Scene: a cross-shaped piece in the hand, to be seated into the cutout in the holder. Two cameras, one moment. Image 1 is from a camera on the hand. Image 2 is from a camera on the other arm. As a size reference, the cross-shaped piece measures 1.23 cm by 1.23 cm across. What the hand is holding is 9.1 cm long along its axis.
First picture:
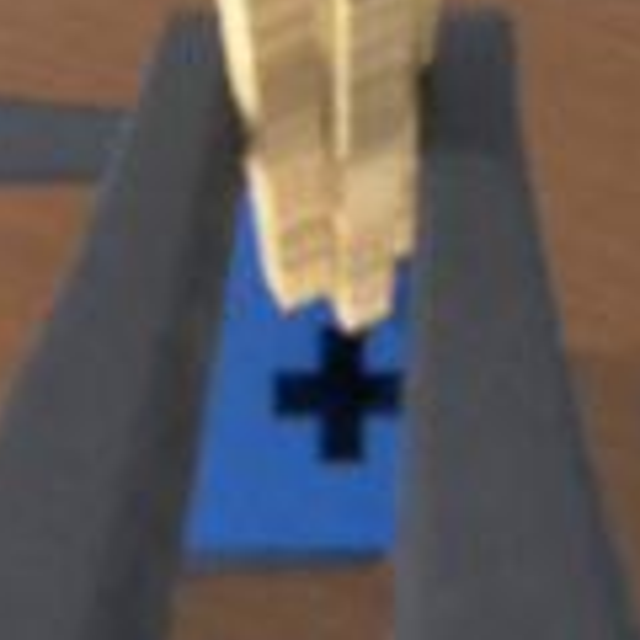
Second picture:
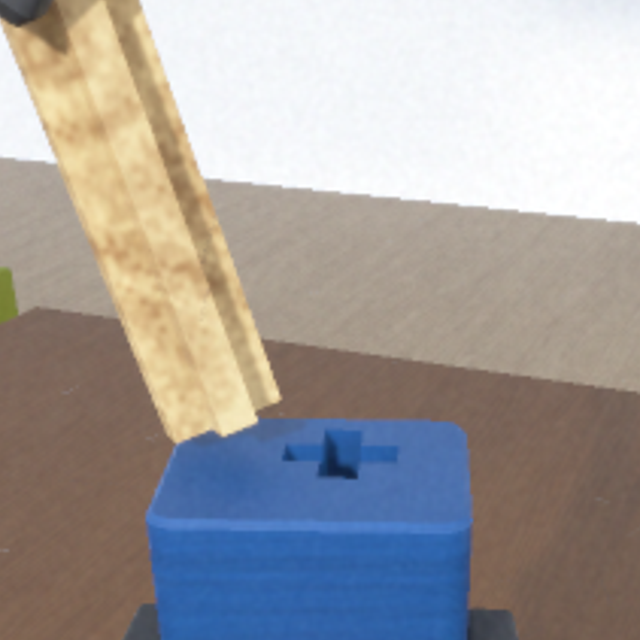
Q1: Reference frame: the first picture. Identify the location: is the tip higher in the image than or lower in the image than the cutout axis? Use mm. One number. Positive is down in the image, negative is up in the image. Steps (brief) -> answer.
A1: Tip at [338, 259], cutout at [340, 395]
Gap along the axis ≈ 3.8 mm
Pushed straight in, it lands at [341, 257]
Its miss has a component of 138.0 px up in the image
Scale that way ≈ 10.99 px/mm
Offset = 138.0 / 10.99 = 12.6 mm
Answer: -12.6

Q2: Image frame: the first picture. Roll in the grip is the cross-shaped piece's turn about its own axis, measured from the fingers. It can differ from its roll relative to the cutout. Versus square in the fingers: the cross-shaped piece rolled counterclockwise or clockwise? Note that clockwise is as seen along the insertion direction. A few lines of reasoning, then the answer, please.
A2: Across its tip, its midline runs from [275, 289] to [400, 230]
Square in the fingers, that would run from [269, 259] to [407, 260]
So it's rolled about 27° counterclockwise
Answer: counterclockwise

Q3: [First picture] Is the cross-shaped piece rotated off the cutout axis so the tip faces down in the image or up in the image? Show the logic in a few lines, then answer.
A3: Tip at [338, 259]
50 mm back along its center line: [334, 89]
If it were straight, that would be at [281, 308]
The difference has a component of 218.3 px up in the image
At about 15.06 px/mm, that's 218.3 / 15.06 = 14.5 mm
Its tail end leans asin(14.5 / 50) = 17° that way, so its tip points down in the image
Answer: down

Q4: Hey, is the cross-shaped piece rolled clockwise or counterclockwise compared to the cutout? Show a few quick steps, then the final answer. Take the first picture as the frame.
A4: Across its tip, its midline runs from [275, 289] to [400, 230]
Matched to the cutout, that would run from [269, 259] to [407, 259]
So it's rolled about 26° counterclockwise
Answer: counterclockwise
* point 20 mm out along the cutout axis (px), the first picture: [322, 426]
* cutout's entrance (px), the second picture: [340, 453]
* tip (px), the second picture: [224, 418]
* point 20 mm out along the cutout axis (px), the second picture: [336, 272]
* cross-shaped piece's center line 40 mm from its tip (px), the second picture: [73, 21]
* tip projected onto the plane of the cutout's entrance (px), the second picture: [227, 450]

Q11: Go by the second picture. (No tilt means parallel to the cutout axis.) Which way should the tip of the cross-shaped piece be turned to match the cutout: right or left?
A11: Left

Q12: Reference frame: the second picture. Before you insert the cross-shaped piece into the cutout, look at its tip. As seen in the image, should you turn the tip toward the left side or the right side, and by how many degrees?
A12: The left side, 16 degrees
